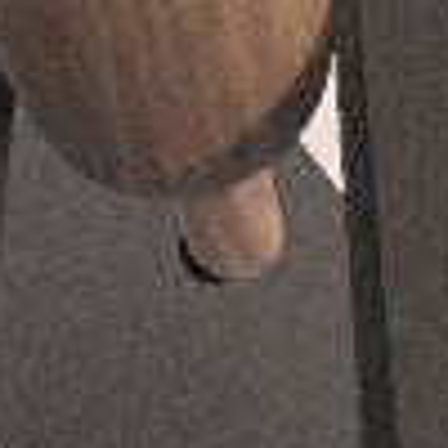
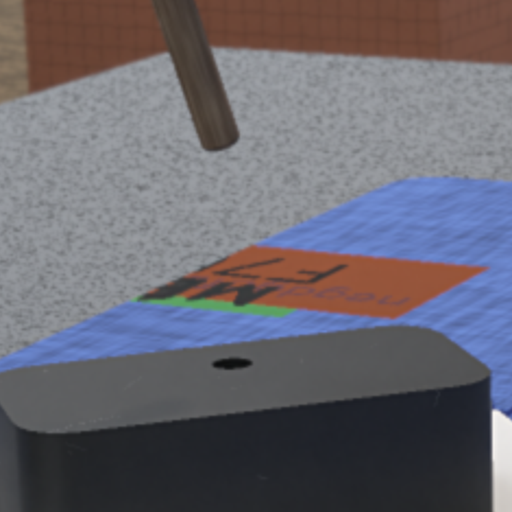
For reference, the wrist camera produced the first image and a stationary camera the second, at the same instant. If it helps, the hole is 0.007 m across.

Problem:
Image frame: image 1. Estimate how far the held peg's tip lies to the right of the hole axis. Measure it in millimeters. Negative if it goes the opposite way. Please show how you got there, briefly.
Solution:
Tip at [236, 236], hole at [215, 247]
Gap along the axis ≈ 37.7 mm
Pushed straight in, it lands at [215, 247]
Its miss has a component of 0.0 px left
Scale that way ≈ 10.48 px/mm
Offset = 0.0 / 10.48 = 0.0 mm
Final answer: 0.0
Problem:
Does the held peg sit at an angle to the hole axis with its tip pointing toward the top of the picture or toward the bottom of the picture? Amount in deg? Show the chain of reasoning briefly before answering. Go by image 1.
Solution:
Tip at [236, 236]
30 mm back along its center line: [186, 86]
If it were straight, that would be at [267, 220]
The difference has a component of 134.7 px toward the top of the picture
At about 18.77 px/mm, that's 134.7 / 18.77 = 7.2 mm
Its tail end leans asin(7.2 / 30) = 14° that way, so its tip points toward the bottom of the picture
Final answer: Down, 14°
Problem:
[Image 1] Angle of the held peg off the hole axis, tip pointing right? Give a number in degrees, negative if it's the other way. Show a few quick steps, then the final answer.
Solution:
Tip at [236, 236]
30 mm back along its center line: [186, 86]
If it were straight, that would be at [267, 220]
The difference has a component of 81.9 px left
At about 18.85 px/mm, that's 81.9 / 18.85 = 4.3 mm
Its tail end leans asin(4.3 / 30) = 8° that way, so its tip points right
Final answer: 8
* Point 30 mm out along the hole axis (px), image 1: [231, 239]
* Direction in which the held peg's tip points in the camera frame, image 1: [-0.01, 0.46, 0.89]
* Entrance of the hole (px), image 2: [232, 363]
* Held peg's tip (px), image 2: [222, 146]
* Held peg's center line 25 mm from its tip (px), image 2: [174, 6]
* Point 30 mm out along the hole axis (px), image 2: [224, 191]
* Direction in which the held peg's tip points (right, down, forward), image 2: [0.32, 0.90, 0.29]
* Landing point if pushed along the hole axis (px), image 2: [232, 363]
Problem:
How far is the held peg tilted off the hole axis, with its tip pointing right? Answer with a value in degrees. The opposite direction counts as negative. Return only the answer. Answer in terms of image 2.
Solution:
16
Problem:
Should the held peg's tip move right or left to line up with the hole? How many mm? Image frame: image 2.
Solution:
0.0 mm
